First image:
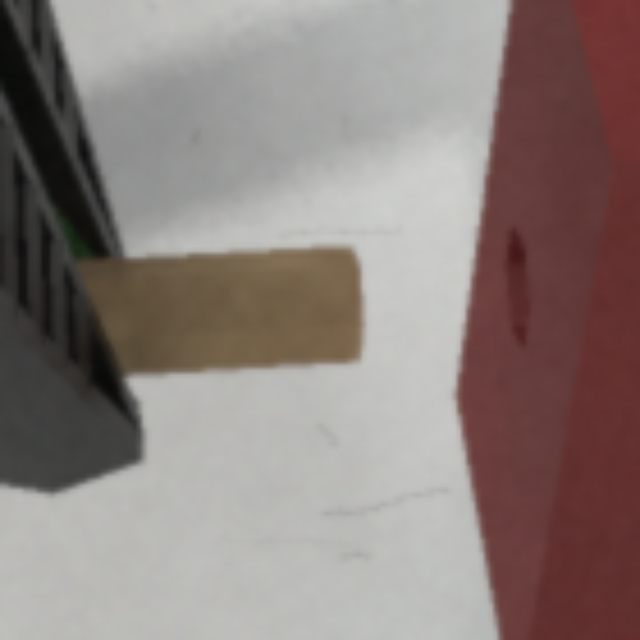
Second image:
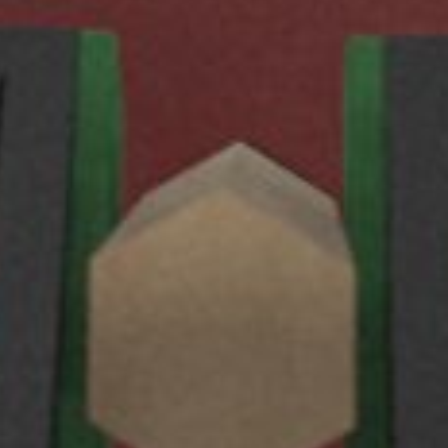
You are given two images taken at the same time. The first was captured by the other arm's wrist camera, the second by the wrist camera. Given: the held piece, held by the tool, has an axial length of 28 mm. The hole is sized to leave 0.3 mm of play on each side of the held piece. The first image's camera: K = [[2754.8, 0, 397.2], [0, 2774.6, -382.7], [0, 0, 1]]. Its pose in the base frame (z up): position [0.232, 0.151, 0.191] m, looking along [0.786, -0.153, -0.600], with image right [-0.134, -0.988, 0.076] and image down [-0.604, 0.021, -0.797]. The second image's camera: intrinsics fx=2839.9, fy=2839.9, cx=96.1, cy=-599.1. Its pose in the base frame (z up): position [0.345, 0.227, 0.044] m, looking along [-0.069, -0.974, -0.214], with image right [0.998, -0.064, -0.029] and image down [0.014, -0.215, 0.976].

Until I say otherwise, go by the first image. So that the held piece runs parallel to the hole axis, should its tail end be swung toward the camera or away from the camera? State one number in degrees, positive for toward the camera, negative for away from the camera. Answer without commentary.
0
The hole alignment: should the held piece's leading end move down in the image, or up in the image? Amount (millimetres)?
0.4 mm up
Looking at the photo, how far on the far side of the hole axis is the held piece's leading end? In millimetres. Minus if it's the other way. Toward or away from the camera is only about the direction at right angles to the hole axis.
0.5
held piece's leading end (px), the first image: [356, 303]
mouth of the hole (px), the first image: [517, 287]
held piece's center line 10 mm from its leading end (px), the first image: [199, 312]
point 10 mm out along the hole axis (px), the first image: [362, 296]
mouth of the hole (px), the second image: [241, 250]
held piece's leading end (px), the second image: [239, 252]
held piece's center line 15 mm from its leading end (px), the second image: [231, 293]
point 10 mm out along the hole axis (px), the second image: [237, 272]
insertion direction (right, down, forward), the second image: [0.06, 0.22, 0.97]
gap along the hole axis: 10.4 mm
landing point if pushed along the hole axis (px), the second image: [243, 231]
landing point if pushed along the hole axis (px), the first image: [516, 293]
